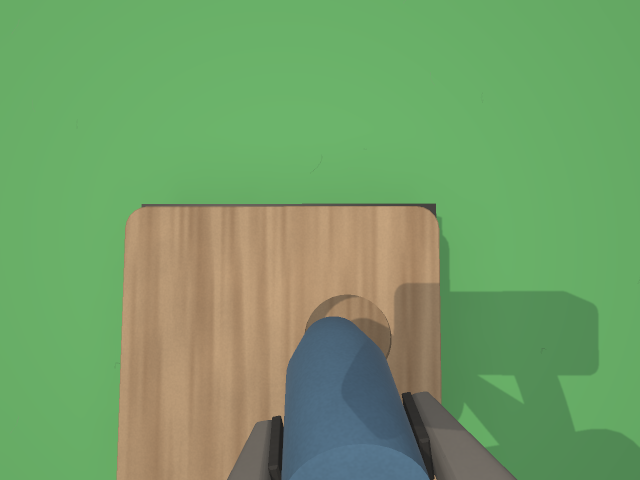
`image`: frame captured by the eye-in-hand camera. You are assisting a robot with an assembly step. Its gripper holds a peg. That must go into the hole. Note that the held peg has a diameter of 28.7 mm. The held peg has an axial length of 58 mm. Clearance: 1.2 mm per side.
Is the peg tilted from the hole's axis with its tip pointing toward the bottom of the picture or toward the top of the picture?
up
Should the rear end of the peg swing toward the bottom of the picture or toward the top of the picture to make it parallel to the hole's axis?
up
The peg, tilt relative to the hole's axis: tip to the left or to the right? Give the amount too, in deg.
left, 5.0 degrees
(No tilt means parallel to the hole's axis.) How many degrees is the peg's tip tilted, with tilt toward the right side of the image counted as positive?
-5.0°
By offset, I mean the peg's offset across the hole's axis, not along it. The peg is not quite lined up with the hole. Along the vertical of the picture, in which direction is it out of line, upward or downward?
Upward
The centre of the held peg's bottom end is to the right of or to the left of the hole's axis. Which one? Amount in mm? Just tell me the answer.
left, 5.2 mm
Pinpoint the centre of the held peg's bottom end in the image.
[332, 344]
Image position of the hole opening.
[347, 338]
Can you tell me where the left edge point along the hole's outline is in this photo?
[304, 337]
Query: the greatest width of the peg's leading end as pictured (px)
61 px
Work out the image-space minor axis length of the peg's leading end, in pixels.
54 px
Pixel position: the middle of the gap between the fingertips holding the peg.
[344, 421]
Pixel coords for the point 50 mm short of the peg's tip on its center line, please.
[352, 472]
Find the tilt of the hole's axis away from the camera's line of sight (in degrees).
10.1 degrees
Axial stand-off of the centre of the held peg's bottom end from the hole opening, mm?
Unclear when looking along the axis: probably 7 to 23 mm. A side view would settle it.
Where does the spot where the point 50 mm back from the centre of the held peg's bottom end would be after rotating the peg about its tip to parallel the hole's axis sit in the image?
[330, 392]
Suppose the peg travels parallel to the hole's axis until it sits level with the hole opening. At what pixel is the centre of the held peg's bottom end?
[333, 335]
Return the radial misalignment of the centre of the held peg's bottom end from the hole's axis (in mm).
5.3 mm
